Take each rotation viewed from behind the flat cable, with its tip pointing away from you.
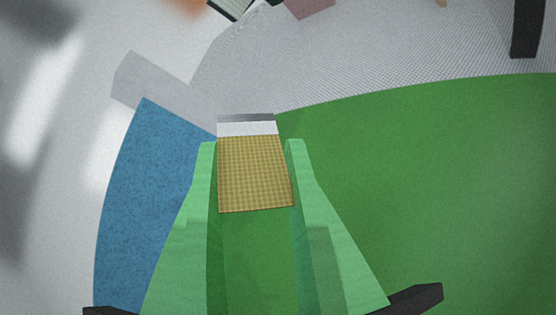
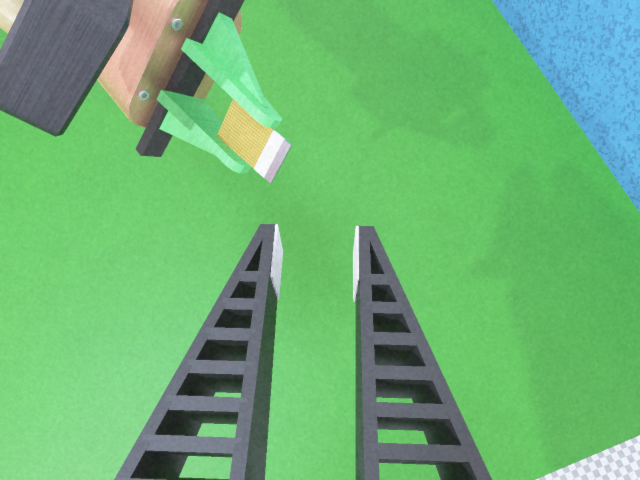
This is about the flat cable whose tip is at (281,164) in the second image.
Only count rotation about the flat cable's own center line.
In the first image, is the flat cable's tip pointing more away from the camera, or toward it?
Away
